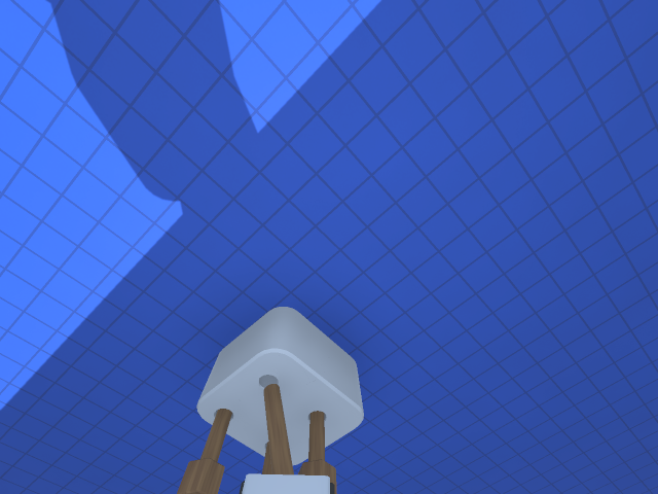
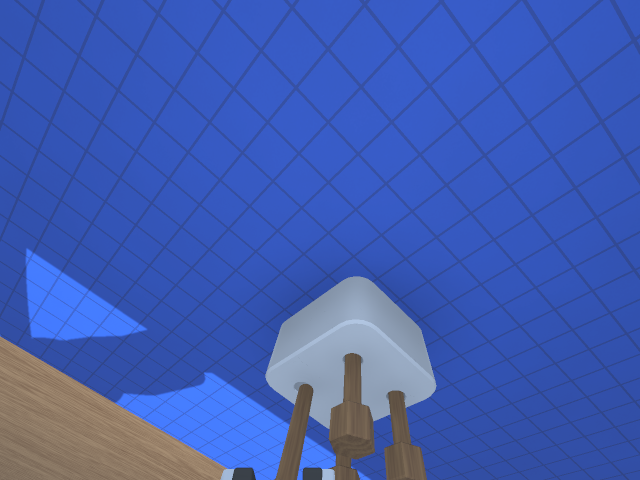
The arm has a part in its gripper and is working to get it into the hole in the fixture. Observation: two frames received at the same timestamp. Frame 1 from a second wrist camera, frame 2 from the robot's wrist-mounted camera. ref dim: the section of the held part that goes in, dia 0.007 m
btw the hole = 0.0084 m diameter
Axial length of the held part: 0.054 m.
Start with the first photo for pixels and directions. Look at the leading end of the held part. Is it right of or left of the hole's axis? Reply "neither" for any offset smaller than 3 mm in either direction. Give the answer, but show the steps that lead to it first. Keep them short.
Tip at (271,389), hole at (268,382)
Gap along the axis ≈ 2.1 mm
Pushed straight in, it lands at (272,385)
Its miss has a component of 4.7 px right
Scale that way ≈ 2.25 px/mm
Offset = 4.7 / 2.25 = 2.1 mm
So: neither
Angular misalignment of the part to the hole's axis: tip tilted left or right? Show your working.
Tip at (271,389)
30 mm back along its center line: (281,464)
If it were straight, that would be at (257,468)
The difference has a component of 23.5 px right
At about 2.92 px/mm, that's 23.5 / 2.92 = 8.0 mm
Its rear end leans asin(8.0 / 30) = 15° that way, so its tip points left
So: Left
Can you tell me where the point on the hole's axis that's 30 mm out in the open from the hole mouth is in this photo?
(252,458)
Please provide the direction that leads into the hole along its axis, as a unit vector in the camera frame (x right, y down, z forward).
[-0.04, -0.36, 0.93]
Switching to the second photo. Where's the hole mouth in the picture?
(302,388)
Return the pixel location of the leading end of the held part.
(306,390)
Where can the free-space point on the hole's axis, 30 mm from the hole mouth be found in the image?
(288,464)
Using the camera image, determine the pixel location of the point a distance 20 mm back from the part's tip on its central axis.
(297,429)
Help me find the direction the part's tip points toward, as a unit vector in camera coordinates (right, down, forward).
[0.11, -0.16, 0.98]
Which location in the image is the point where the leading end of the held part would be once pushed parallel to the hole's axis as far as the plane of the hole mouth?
(306,386)
